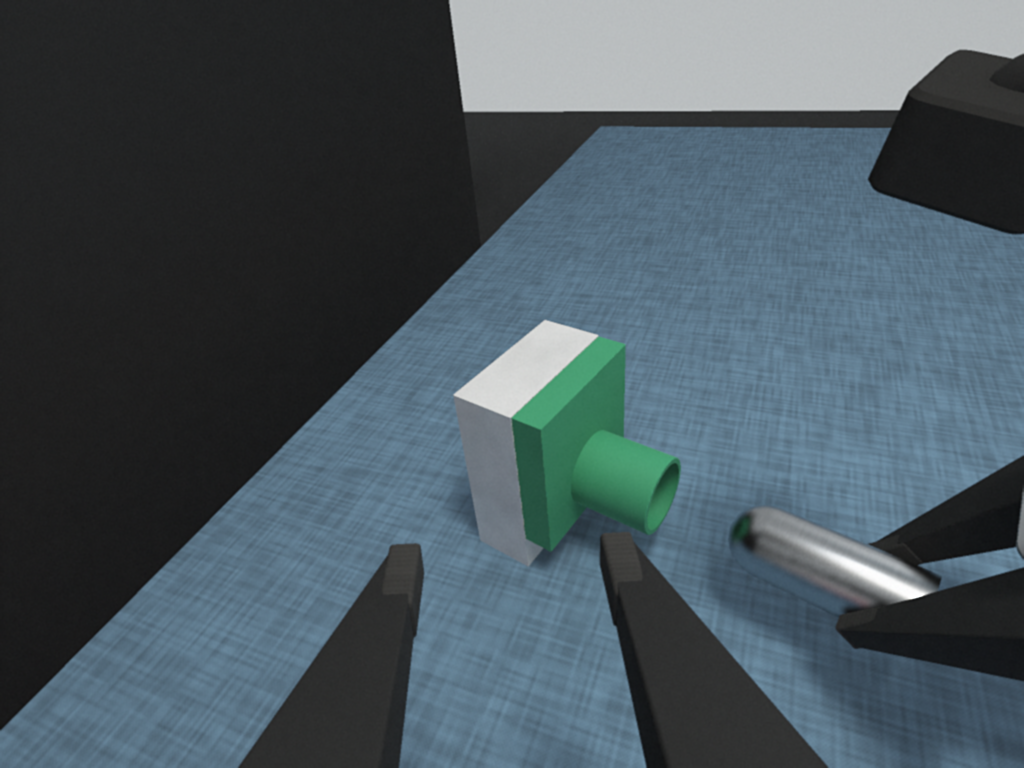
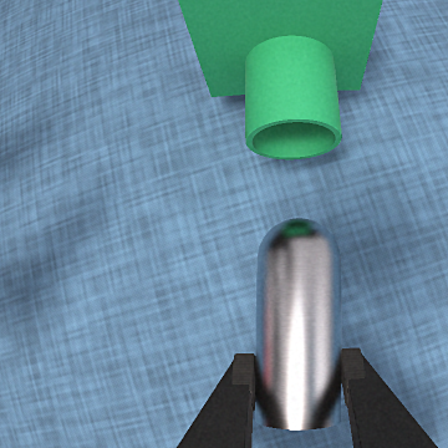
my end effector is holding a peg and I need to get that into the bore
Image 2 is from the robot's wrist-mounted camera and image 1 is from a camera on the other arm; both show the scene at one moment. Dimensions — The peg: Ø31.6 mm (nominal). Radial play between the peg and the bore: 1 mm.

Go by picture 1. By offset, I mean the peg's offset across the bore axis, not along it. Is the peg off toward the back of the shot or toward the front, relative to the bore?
Toward the back
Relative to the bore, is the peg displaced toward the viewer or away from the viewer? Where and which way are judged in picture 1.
Away from the viewer
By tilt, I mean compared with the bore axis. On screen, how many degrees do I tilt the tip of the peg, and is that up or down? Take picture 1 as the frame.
2°, down
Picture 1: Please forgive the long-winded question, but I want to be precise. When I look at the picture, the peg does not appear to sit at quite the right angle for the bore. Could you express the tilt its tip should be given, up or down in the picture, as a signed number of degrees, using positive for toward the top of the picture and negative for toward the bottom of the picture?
-2°
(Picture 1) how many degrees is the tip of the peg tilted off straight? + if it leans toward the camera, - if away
-3°
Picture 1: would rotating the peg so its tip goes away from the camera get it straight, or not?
no
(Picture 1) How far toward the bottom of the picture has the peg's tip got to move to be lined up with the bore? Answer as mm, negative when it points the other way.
-0.5
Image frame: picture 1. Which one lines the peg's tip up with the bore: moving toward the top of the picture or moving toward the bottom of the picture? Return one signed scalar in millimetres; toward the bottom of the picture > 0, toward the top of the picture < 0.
-0.5
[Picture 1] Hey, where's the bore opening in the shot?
(663, 496)
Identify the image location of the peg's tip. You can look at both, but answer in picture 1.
(732, 525)
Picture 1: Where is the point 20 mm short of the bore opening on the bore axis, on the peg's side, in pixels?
(704, 513)
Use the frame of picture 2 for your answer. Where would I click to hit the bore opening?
(293, 141)
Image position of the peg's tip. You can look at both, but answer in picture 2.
(299, 220)
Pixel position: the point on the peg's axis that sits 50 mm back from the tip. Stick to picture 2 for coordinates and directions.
(298, 352)
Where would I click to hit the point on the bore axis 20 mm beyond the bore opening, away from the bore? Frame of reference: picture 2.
(296, 187)
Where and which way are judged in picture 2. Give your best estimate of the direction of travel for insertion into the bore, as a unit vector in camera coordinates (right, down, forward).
[-0.05, -0.98, 0.18]
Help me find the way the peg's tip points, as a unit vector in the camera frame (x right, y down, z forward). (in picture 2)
[0.01, -0.98, 0.20]
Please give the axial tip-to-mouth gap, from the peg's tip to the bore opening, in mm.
32.7 mm
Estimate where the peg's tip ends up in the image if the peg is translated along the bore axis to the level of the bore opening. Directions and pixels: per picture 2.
(295, 142)
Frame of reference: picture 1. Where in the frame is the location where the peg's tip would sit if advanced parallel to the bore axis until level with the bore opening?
(663, 497)
